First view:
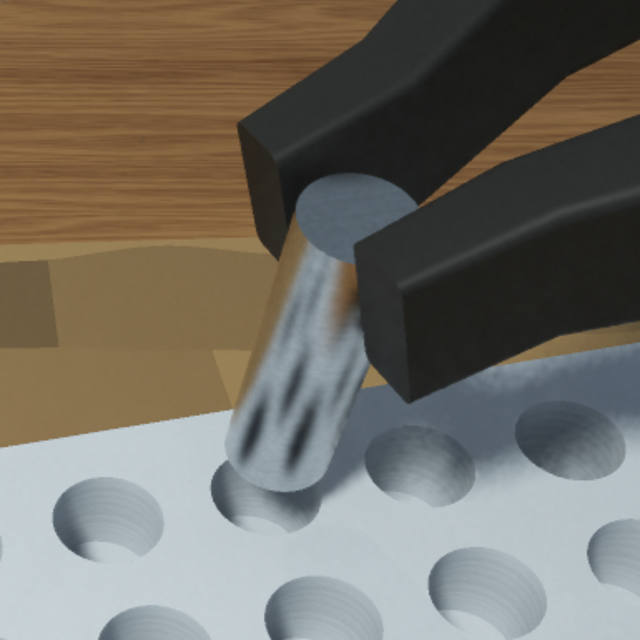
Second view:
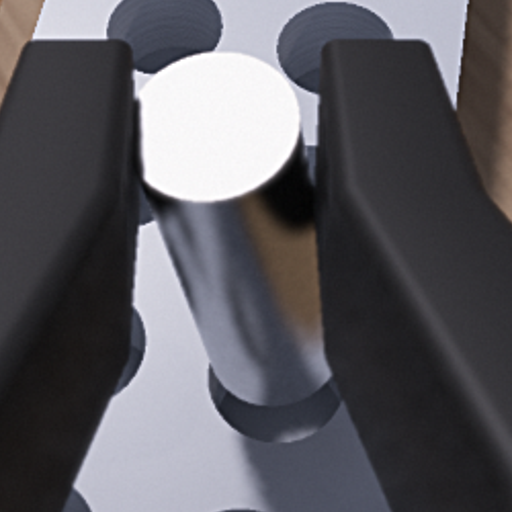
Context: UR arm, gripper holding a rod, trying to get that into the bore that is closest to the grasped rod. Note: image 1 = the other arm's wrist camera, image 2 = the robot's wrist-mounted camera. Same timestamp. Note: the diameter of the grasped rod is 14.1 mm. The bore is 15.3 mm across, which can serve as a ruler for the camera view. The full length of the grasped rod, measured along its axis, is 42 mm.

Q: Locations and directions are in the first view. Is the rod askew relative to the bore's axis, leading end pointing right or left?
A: left
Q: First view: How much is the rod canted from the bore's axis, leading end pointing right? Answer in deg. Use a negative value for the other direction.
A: -3
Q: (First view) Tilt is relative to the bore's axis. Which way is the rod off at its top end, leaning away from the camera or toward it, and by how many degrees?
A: Toward the camera, 4°
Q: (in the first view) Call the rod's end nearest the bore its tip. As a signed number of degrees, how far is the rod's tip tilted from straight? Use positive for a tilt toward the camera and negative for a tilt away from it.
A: -4°
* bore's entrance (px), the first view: [266, 492]
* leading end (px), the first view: [277, 448]
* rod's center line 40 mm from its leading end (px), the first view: [355, 230]
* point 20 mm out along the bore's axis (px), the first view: [291, 390]
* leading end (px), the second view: [274, 341]
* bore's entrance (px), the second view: [276, 375]
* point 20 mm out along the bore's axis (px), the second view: [271, 293]
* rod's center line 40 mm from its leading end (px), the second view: [215, 135]
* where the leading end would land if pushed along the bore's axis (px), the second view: [277, 376]
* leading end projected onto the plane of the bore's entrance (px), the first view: [266, 491]
